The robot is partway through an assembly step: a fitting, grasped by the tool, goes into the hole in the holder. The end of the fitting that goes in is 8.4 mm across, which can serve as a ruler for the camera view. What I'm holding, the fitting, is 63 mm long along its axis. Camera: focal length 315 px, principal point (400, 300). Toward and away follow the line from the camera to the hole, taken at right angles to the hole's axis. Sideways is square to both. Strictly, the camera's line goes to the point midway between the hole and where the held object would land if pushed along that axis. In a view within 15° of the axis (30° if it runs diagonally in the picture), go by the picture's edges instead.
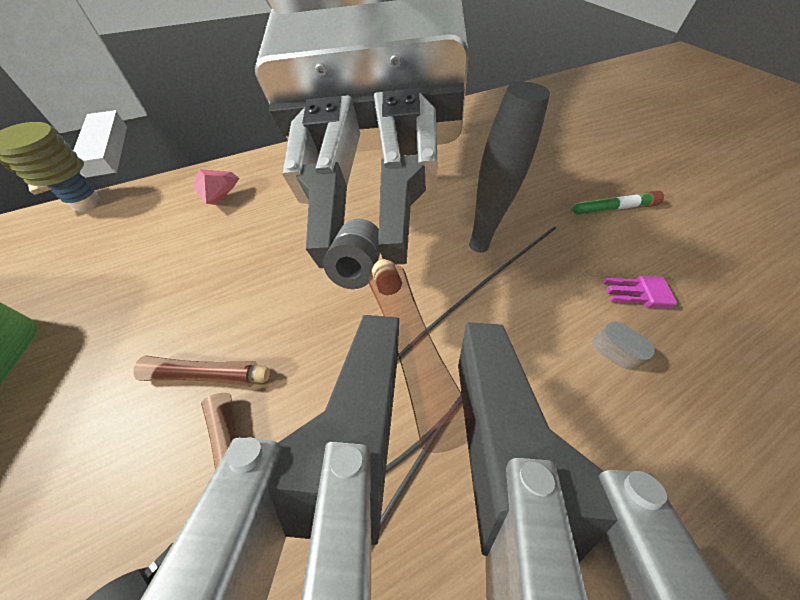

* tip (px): (382, 267)
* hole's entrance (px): (348, 268)
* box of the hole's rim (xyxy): [335, 256, 361, 279]
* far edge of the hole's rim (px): (345, 278)
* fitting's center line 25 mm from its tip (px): (401, 314)
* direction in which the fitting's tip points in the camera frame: [-0.26, -0.62, 0.74]
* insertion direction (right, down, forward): [0.11, -0.60, 0.79]
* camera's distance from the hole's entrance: 11.6 cm
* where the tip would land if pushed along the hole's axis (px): (383, 265)
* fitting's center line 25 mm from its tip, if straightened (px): (370, 312)
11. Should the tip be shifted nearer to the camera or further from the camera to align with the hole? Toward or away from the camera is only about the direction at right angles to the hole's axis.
further
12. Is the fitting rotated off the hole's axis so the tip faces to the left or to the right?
left
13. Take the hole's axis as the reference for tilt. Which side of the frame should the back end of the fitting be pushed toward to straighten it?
Left
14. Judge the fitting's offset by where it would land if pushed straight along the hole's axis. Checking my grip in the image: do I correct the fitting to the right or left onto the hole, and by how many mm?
Left, 11.3 mm
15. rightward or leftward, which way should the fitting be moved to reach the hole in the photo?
leftward
